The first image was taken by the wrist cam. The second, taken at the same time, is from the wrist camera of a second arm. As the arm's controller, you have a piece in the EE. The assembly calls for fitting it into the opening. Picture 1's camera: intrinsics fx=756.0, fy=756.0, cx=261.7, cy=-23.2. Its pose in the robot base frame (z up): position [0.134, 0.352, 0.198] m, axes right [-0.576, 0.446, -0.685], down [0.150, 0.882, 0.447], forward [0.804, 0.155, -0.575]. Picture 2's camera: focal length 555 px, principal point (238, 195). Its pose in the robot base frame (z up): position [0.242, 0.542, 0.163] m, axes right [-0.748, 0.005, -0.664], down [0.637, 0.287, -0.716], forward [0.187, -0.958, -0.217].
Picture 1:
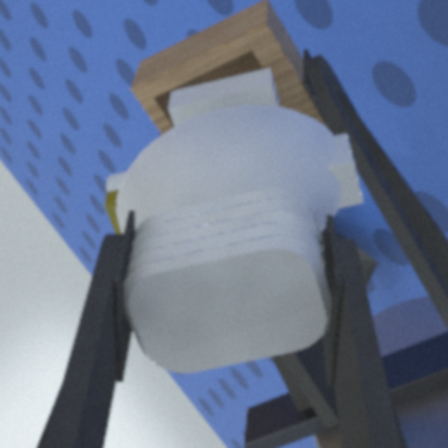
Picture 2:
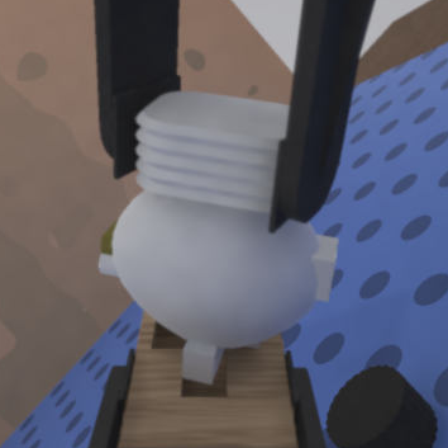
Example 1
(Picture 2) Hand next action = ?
Tilt the piece's rear end 2.3° left, pivoting on its tip. Twist it 14.3° counterclockwise, as seen from its rear end. Shift the piece 1.3 mm left. Then slide it straight in.
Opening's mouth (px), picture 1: (230, 117)
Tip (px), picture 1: (234, 120)
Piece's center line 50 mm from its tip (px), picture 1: (229, 253)
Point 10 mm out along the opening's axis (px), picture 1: (227, 139)
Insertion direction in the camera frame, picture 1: [0.02, -0.37, 0.93]
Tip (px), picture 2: (210, 348)
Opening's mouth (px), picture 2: (205, 354)
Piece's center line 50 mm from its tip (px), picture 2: (223, 177)
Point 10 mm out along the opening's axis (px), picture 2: (205, 325)
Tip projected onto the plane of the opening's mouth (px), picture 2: (210, 354)
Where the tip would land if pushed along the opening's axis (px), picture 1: (234, 115)
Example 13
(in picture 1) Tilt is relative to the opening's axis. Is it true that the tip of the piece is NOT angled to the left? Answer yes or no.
no
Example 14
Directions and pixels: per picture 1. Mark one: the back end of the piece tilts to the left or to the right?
right
